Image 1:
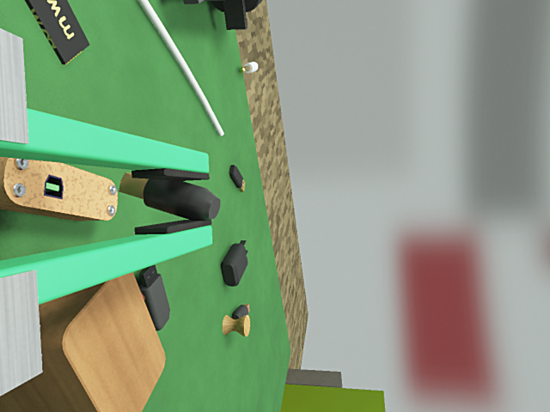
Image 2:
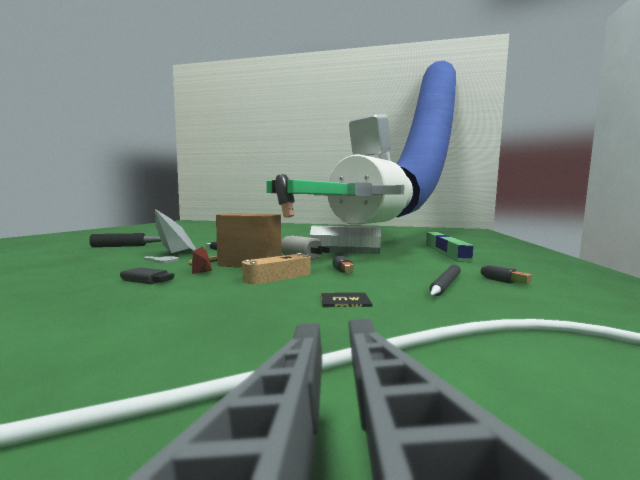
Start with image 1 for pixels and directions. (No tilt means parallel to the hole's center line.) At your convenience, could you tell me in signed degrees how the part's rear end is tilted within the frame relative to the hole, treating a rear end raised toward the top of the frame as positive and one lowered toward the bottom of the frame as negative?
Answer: -18°
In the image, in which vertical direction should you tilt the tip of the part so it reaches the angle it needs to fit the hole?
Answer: Down
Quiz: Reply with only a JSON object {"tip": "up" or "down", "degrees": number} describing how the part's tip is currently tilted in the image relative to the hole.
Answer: {"tip": "up", "degrees": 18}
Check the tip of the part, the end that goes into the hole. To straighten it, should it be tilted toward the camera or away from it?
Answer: Toward the camera
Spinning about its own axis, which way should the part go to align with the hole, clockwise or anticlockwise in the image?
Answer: It should go clockwise.
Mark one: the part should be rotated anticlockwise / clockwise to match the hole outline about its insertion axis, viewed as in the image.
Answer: clockwise
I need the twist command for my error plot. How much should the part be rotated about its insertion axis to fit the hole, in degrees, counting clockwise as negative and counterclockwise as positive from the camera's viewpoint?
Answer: -11°
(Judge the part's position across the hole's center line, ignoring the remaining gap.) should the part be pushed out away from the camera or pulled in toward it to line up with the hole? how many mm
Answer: pushed out away from the camera, 3.7 mm
